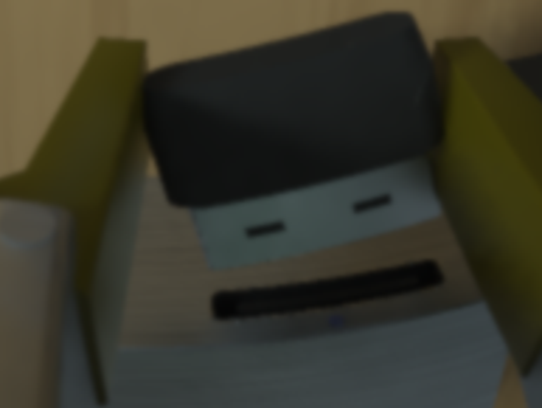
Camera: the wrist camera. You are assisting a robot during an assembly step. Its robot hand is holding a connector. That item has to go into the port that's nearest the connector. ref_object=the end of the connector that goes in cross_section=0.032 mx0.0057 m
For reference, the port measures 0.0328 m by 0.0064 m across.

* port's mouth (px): [328, 292]
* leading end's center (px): [324, 237]
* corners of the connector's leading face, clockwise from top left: [210, 249], [432, 195], [443, 215], [208, 272]
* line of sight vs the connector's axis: 54 deg
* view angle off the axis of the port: 44 deg
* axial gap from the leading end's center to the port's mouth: 9 mm
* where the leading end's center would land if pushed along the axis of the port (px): [326, 282]
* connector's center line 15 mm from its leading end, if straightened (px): [320, 152]
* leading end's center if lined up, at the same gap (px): [327, 248]
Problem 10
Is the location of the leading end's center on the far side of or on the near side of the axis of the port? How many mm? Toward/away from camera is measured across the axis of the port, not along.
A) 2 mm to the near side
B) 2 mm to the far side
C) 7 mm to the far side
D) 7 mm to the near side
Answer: B
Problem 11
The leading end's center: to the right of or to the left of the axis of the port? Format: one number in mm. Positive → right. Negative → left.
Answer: 0
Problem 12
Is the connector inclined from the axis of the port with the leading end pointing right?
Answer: yes
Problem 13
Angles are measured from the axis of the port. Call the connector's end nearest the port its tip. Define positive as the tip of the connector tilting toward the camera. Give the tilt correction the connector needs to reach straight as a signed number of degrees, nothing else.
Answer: -5
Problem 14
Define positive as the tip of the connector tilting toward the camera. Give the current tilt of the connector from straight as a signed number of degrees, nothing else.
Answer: 5
